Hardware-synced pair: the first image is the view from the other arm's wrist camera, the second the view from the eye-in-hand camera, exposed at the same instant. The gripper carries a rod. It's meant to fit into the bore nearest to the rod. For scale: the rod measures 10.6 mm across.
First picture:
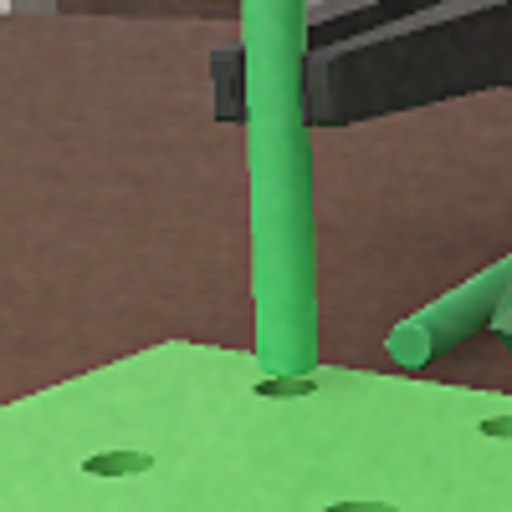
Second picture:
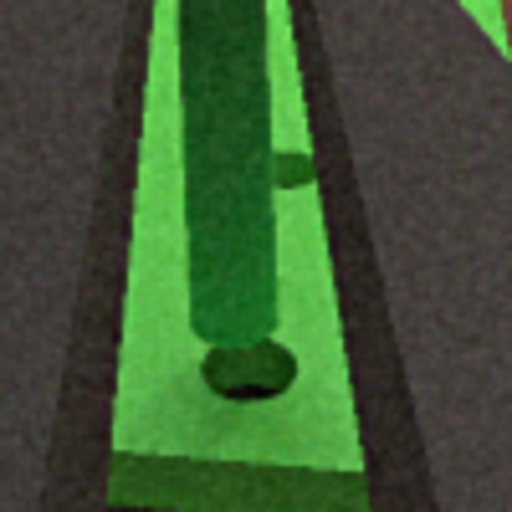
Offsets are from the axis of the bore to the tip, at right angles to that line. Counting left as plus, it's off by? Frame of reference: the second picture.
1.5 mm
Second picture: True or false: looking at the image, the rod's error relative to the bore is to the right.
False
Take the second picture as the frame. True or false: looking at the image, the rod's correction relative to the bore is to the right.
True
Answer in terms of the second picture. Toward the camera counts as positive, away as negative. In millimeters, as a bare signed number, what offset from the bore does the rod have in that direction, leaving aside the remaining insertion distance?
-1.7
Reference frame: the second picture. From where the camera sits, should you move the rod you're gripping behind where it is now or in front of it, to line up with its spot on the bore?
In front
